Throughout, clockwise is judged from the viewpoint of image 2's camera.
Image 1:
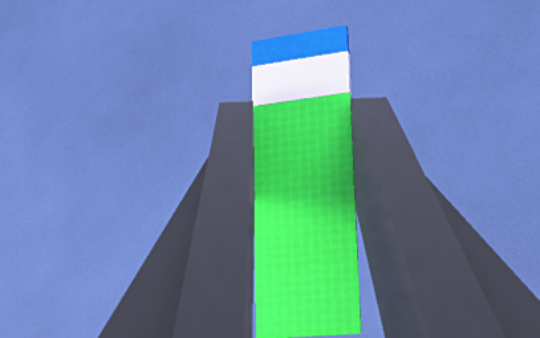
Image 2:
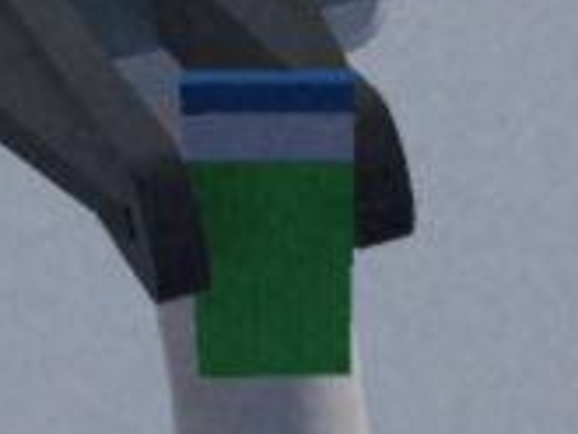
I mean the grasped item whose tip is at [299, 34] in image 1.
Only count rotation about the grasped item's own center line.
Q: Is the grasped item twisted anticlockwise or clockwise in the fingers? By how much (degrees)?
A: Clockwise, 17°
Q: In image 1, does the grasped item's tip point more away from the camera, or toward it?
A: Away
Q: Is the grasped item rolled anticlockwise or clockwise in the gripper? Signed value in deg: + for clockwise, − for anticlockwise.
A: 17
